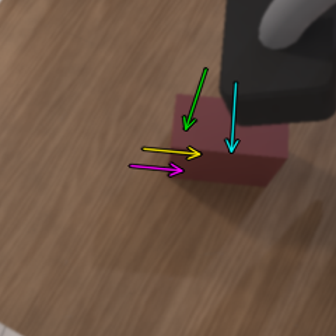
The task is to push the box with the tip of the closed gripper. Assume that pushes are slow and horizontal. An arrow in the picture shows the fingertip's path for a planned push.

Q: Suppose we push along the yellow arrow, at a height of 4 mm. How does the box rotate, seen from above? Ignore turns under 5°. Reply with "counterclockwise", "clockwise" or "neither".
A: neither
